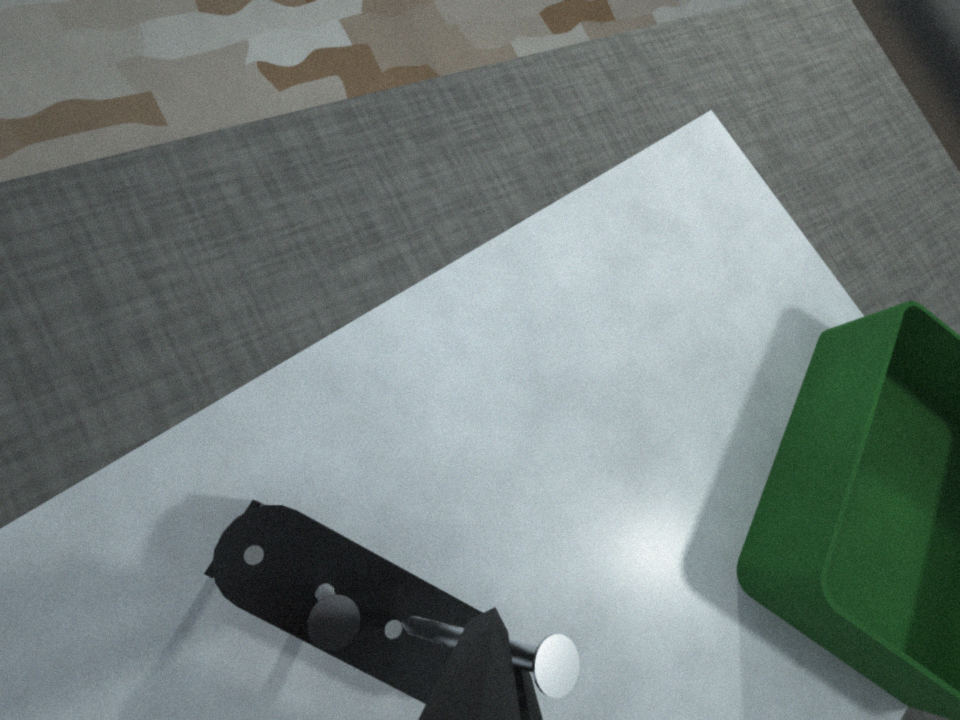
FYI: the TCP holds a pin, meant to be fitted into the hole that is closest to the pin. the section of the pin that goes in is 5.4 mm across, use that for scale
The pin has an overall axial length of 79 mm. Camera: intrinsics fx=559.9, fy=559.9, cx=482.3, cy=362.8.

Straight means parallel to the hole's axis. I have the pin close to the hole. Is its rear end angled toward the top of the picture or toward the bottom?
Top

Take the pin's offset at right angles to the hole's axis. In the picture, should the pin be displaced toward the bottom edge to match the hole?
Yes

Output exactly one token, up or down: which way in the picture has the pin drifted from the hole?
up

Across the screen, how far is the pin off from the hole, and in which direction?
2.4 mm to the right

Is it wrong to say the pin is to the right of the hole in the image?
No

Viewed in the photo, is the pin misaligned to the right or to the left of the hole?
Right

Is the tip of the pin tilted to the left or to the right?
The tip is tilted to the left.

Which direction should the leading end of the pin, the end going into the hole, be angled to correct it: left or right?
right
